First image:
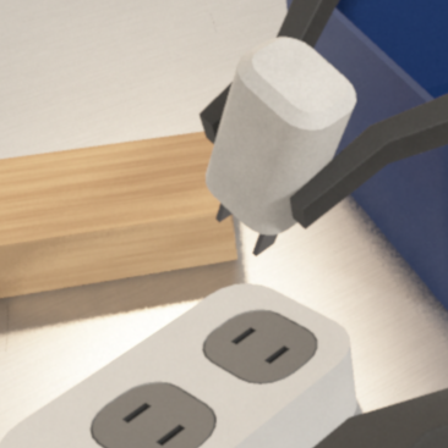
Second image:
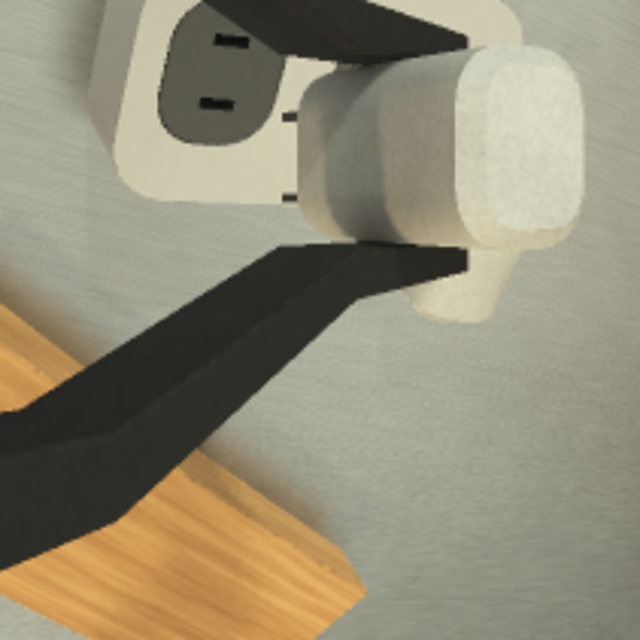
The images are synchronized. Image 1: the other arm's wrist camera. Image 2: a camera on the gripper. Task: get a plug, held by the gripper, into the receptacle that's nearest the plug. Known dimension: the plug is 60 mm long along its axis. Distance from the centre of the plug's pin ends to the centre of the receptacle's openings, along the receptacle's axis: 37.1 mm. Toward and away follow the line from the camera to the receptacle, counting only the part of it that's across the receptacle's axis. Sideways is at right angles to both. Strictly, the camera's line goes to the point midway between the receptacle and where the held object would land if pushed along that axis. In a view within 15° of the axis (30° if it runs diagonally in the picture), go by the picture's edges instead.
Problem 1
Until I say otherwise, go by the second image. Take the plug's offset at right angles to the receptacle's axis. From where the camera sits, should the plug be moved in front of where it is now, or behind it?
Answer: behind
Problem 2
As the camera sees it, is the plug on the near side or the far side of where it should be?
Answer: the near side
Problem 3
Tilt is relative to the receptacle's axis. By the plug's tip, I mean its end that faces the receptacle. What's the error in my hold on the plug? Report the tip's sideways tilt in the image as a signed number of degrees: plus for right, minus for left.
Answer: -21.4°
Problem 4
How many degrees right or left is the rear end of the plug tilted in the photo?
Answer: 21.4° right.
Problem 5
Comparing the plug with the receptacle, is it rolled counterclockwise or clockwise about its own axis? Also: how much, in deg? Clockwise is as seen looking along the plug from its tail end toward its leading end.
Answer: 2.0° counterclockwise
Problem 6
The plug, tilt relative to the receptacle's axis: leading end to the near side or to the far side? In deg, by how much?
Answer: 18.4° to the far side
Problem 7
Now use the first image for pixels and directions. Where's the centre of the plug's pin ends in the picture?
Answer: [244, 232]
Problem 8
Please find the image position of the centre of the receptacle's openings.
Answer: [260, 345]
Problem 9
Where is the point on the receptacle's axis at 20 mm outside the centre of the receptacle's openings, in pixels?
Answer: [250, 285]
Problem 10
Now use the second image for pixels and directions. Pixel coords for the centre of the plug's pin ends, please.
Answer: [298, 158]
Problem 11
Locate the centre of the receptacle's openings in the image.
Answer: [224, 73]
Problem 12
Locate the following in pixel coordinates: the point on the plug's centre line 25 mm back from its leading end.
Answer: [380, 154]
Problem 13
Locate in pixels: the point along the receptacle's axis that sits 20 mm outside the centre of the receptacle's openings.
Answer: [261, 118]
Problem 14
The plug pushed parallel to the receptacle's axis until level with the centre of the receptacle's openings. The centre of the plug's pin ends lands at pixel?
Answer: [223, 68]
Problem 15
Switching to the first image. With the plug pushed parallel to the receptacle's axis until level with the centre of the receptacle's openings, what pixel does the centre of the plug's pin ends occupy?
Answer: [263, 345]
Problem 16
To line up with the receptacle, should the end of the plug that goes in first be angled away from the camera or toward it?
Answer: toward
